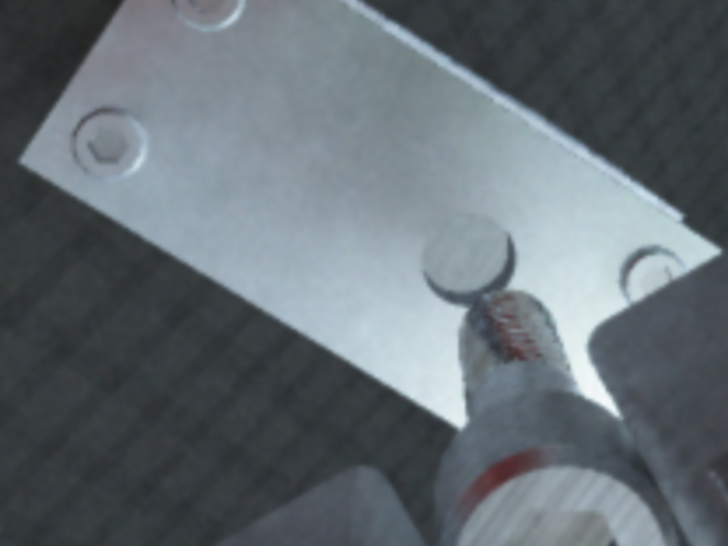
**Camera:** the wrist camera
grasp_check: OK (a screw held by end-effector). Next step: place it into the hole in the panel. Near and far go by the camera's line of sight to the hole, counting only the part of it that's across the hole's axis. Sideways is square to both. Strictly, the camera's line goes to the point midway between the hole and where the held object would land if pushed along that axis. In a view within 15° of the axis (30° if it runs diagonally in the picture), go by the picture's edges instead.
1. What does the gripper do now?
Tilt the screw's tail end 4.2° right, pivoting on its leading end. Shift the screw 3.6 mm towards the camera. Then guide it straight in.
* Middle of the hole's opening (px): [469, 260]
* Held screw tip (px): [507, 335]
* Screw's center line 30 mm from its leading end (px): [551, 526]
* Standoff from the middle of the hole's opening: 11.6 mm
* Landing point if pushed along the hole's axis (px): [488, 295]
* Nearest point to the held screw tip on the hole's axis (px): [485, 296]
